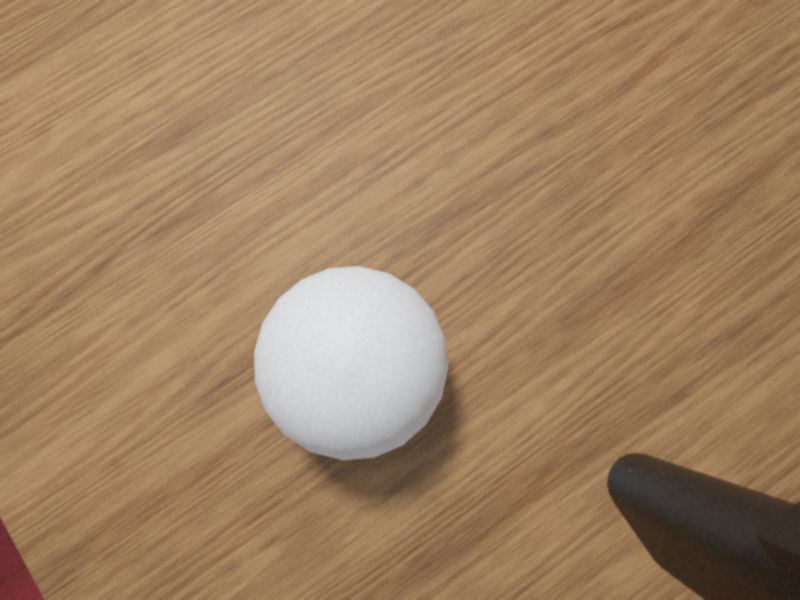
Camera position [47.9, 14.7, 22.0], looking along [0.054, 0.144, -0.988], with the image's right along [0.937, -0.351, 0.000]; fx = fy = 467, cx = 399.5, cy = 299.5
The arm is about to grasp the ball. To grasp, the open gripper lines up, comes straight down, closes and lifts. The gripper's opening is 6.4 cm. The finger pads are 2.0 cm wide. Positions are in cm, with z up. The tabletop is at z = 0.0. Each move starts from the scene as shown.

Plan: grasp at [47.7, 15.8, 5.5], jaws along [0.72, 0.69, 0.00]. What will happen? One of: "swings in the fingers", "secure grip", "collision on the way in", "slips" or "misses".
collision on the way in

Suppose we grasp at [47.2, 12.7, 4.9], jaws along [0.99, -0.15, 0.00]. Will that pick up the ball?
No.
